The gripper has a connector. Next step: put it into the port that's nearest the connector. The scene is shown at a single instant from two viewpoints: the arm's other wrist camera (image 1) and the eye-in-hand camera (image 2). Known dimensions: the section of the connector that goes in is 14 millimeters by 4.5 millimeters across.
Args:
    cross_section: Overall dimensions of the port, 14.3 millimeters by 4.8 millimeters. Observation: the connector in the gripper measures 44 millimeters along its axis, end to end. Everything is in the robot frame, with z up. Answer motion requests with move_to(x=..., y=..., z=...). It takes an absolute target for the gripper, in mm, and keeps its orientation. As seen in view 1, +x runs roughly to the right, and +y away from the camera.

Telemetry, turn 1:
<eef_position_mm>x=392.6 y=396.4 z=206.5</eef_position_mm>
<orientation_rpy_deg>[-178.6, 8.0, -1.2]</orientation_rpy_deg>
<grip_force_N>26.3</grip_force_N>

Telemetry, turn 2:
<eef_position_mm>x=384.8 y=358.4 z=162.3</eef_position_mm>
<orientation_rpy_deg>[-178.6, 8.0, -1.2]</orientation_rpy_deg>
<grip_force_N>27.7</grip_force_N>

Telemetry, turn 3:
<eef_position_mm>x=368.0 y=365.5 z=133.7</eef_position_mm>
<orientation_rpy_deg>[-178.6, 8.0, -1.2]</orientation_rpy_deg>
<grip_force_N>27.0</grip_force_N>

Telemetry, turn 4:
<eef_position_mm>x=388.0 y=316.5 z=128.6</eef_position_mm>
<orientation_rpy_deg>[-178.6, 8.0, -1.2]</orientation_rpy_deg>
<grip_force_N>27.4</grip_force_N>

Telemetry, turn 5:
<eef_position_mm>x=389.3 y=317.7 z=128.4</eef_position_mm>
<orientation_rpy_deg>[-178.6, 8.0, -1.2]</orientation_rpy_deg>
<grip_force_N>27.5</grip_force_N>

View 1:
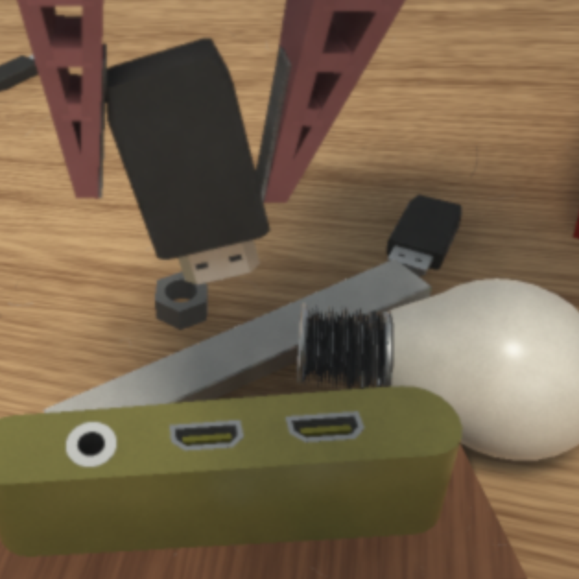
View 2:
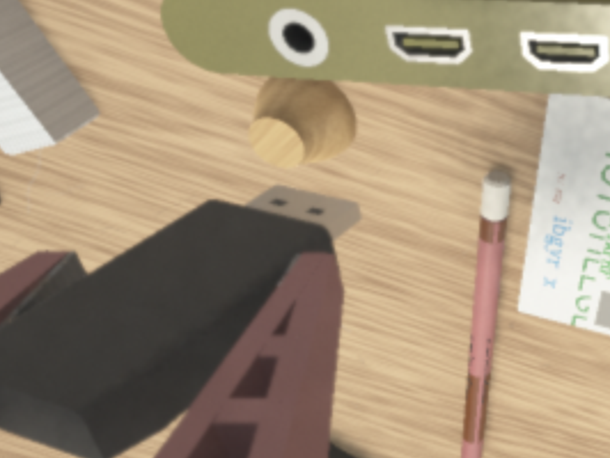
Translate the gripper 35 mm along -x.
move_to(x=354.3, y=317.7, z=128.4)
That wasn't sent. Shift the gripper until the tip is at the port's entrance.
move_to(x=385.1, y=320.3, z=75.7)
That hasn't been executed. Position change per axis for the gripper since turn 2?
x=4.5 y=-40.7 z=-33.9
